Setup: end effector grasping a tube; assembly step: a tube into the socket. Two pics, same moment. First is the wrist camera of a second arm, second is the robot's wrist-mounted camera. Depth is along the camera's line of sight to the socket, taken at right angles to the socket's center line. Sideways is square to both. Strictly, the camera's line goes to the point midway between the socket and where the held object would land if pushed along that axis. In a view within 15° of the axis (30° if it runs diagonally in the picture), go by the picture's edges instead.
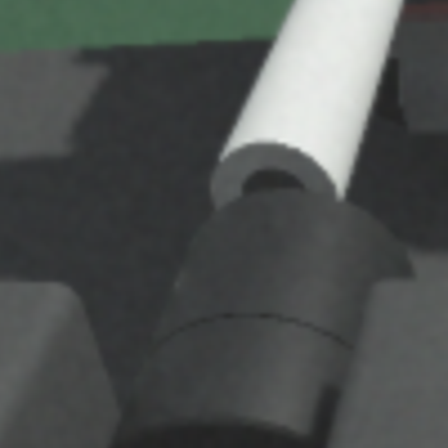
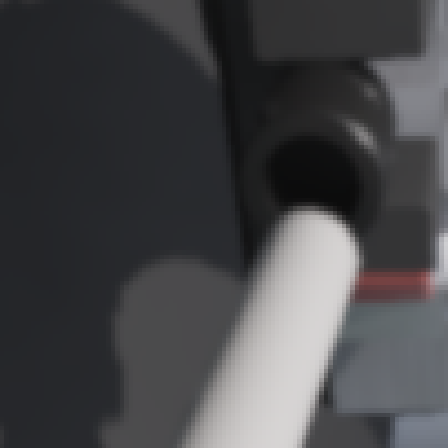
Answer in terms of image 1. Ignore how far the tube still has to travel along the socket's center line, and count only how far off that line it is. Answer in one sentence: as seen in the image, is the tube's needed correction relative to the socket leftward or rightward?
Its needed correction is rightward.

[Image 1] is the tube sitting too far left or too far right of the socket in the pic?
too far left

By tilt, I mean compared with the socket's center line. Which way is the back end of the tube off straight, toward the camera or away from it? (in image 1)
Away from the camera, by 3°.

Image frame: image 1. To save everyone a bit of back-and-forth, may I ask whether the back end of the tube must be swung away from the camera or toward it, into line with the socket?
Toward
